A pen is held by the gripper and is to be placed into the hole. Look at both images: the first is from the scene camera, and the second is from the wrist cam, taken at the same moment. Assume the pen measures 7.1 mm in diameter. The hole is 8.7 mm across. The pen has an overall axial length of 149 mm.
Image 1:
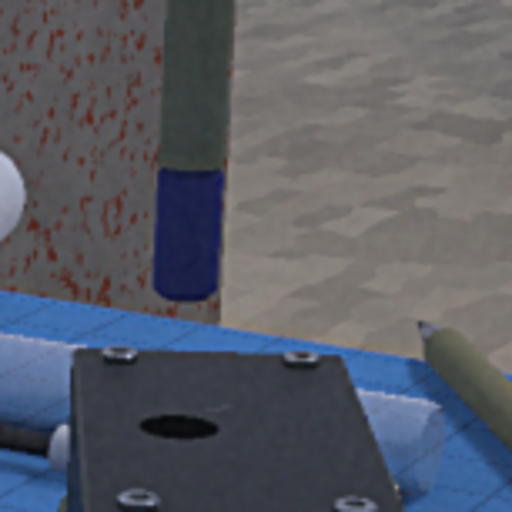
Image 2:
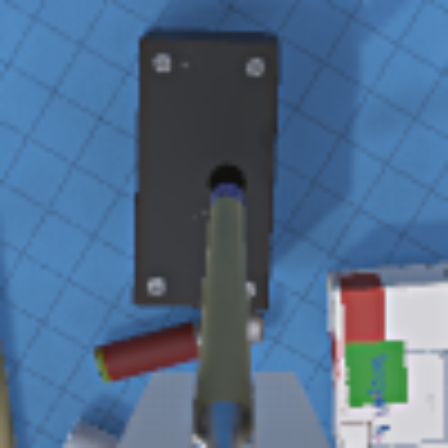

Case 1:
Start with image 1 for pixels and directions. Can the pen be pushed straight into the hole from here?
Not yet. Move the pen 0.6 mm towards the camera. Then push it straight in.
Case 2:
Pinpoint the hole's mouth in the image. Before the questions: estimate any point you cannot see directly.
[178, 427]
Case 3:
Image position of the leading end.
[184, 296]
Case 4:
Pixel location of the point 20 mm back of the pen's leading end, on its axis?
[193, 117]
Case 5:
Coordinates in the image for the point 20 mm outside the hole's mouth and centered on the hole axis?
[187, 252]
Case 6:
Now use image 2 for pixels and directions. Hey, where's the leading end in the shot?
[227, 197]
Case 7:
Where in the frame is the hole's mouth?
[227, 182]
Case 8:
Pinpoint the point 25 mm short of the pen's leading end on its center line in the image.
[226, 223]
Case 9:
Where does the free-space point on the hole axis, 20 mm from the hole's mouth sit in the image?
[227, 199]
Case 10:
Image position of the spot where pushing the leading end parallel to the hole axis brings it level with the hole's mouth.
[227, 185]
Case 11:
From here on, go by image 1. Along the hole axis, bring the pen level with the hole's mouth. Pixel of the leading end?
[178, 425]
